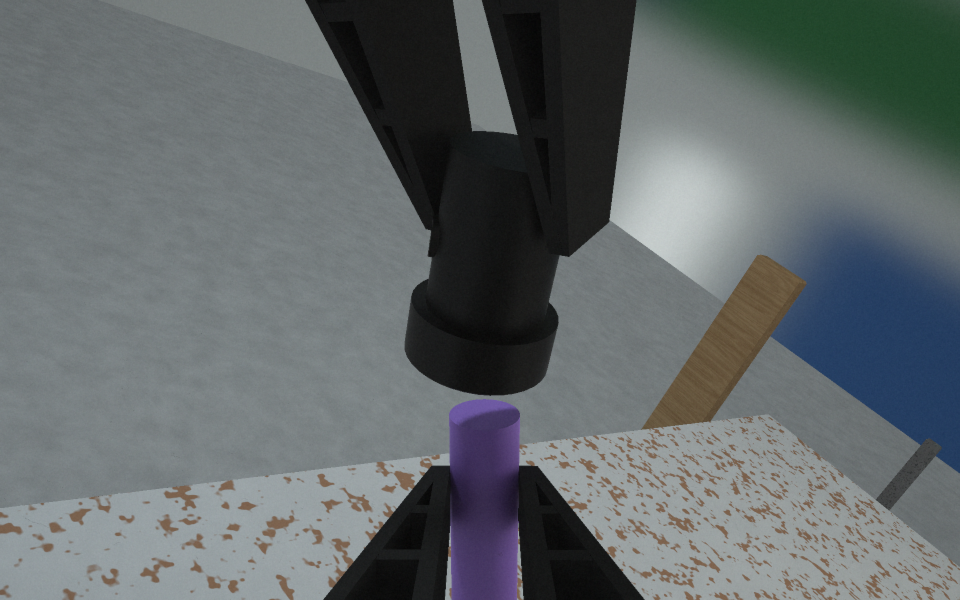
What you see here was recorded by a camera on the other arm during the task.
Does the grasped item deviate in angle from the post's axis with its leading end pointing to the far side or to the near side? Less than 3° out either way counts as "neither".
Far side
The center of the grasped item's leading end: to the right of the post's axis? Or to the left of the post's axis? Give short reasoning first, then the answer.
Leading end at (476, 355), post at (484, 414)
Gap along the axis ≈ 12.7 mm
Pushed straight on, it lands at (476, 428)
Its miss has a component of 8.3 px left
Scale that way ≈ 6.09 px/mm
Offset = 8.3 / 6.09 = 1.4 mm
So: Left
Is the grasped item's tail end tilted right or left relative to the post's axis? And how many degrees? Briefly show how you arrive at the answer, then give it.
Leading end at (476, 355)
30 mm back along its center line: (511, 171)
If it were straight, that would be at (475, 161)
The difference has a component of 35.4 px right
At about 7.06 px/mm, that's 35.4 / 7.06 = 5.0 mm
Its tail end leans asin(5.0 / 30) = 10° that way, so its leading end points left
So: Right, 10°
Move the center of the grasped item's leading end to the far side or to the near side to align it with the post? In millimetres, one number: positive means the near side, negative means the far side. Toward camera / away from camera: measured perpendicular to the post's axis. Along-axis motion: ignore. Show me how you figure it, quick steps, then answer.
Leading end at (476, 355), post at (484, 414)
Gap along the axis ≈ 12.7 mm
Pushed straight on, it lands at (476, 428)
Its miss has a component of 14.8 px to the near side
Scale that way ≈ 2.74 px/mm
Offset = 14.8 / 2.74 = 5.4 mm
So: -5.4
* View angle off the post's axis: 64°
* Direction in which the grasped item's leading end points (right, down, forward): [-0.17, 0.88, 0.44]
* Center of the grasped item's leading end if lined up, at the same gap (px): (484, 342)
